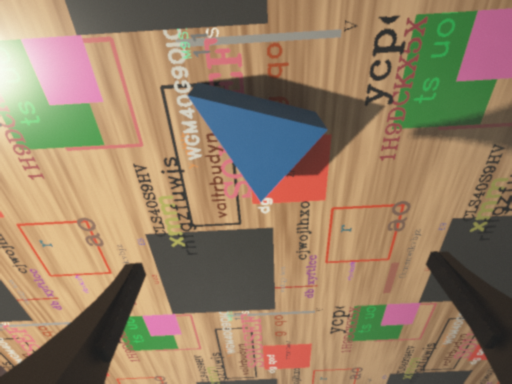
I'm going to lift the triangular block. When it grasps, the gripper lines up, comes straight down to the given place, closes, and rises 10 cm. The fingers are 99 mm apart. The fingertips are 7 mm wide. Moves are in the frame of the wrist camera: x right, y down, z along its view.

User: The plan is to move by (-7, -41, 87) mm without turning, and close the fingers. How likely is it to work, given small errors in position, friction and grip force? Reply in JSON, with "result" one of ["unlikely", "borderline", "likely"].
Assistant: {"result": "borderline"}

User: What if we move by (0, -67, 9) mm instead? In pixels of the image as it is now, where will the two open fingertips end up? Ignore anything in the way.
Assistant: (154, 86) and (412, 75)

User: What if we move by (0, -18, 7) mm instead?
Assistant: (152, 214) and (415, 204)

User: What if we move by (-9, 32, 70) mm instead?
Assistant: (176, 289) and (341, 283)

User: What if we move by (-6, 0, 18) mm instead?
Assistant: (148, 256) and (386, 247)

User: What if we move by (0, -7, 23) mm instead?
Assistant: (166, 237) and (394, 228)

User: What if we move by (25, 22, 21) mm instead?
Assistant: (223, 306) and (455, 297)

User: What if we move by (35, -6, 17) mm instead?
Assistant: (246, 242) and (488, 233)
